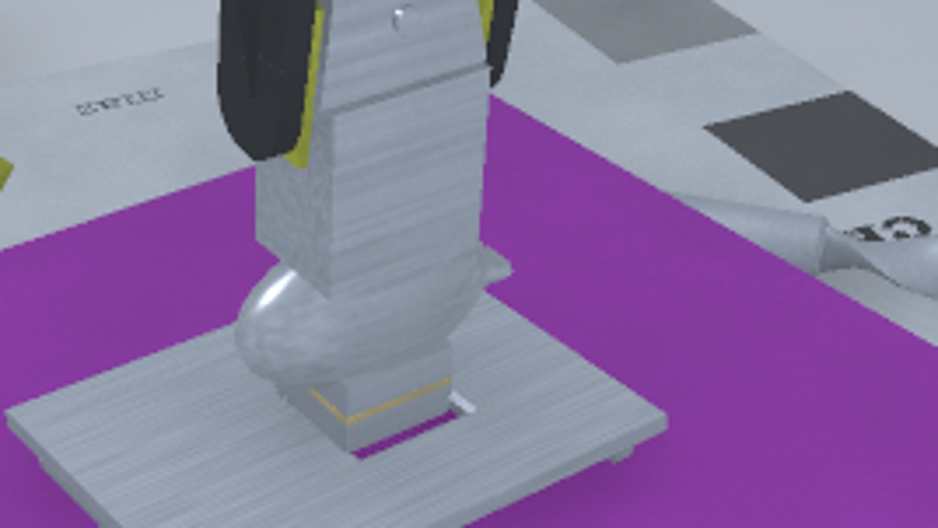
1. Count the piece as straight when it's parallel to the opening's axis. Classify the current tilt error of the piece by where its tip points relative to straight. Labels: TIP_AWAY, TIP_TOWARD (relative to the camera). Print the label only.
TIP_AWAY

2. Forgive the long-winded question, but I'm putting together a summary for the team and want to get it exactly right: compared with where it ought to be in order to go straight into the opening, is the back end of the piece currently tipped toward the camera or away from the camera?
Toward

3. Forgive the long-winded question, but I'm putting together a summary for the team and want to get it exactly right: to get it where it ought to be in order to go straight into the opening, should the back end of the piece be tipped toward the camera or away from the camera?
Away

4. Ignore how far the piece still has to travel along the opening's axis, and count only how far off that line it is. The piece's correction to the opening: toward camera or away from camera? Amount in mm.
Away from camera, 1.3 mm.

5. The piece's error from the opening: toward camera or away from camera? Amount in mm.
Toward camera, 1.3 mm.

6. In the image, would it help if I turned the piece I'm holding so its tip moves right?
Yes

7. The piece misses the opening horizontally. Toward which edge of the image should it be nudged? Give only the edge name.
right

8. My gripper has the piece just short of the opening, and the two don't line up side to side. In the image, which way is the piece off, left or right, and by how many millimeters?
Left, 1.9 mm

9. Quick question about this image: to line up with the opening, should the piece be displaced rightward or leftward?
It should be displaced rightward.
